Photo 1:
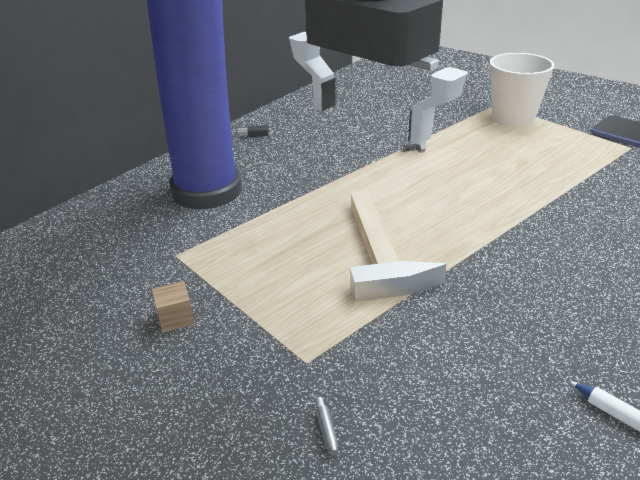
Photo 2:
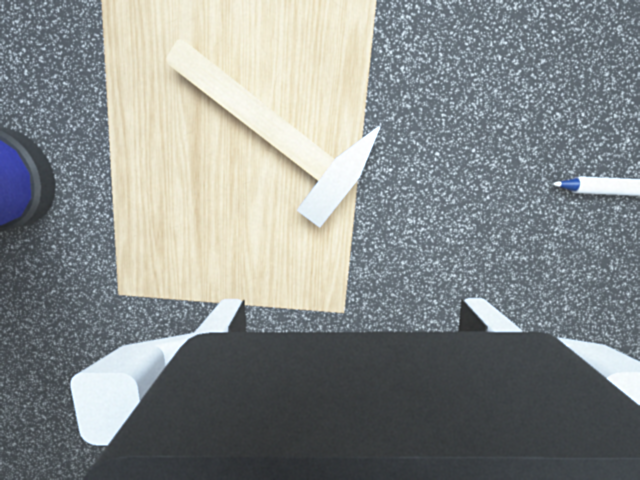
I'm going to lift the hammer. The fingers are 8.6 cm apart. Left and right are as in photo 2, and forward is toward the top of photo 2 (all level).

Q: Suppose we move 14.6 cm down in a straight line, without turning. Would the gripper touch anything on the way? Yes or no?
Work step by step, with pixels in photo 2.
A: Path of the gripper's tip: (352, 317) to (339, 235)
Height above the table: 19.4 cm to 4.7 cm
Nothing is in the way.
Answer: No
